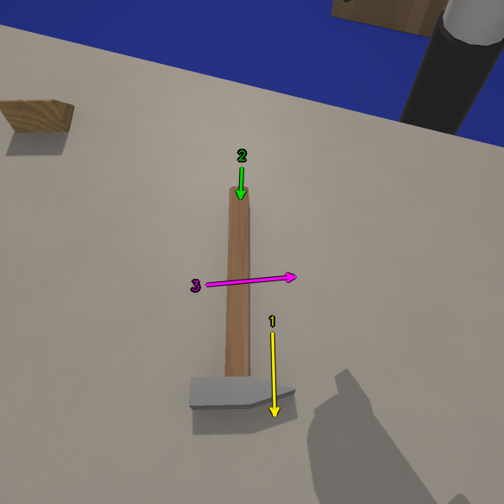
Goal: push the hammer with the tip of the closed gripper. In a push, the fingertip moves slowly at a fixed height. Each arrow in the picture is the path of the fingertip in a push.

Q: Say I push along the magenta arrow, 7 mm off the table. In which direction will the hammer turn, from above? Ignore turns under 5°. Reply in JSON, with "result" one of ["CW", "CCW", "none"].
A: {"result": "CW"}
